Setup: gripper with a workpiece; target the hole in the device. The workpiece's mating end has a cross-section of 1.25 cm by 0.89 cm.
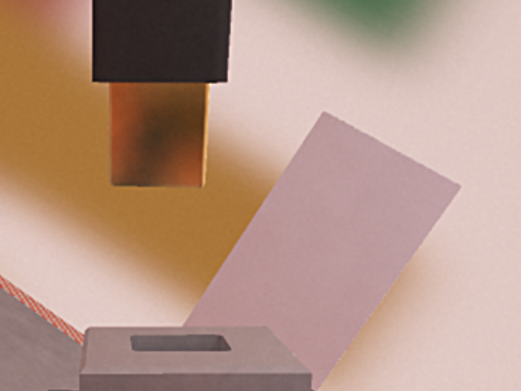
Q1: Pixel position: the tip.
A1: [158, 181]

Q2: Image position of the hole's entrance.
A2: [179, 342]

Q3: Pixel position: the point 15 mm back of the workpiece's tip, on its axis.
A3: [161, 62]

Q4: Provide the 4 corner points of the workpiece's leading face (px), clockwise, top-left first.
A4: [117, 175], [203, 177], [202, 188], [110, 185]

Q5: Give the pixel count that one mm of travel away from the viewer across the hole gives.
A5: 1.6

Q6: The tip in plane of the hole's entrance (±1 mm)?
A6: no

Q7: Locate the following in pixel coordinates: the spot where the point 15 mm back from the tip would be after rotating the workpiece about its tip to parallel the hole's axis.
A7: [159, 63]

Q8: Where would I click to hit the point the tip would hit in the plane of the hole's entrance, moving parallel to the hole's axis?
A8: [156, 351]

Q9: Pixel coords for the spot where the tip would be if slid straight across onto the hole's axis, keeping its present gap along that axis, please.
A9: [182, 180]

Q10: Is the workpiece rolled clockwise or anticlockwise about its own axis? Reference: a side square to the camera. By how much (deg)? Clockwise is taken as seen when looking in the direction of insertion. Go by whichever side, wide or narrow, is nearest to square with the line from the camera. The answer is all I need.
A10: 3° clockwise

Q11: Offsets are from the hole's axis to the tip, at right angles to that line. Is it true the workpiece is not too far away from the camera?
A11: Yes

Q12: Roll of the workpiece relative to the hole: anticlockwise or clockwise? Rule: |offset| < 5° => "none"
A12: clockwise

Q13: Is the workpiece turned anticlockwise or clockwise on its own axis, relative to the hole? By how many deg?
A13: 7° clockwise

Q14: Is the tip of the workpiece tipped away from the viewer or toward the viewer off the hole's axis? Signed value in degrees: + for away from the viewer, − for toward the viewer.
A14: +8

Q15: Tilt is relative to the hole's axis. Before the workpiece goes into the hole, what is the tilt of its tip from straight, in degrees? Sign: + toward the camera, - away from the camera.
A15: -8°

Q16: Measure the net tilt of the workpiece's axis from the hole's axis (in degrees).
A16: 8
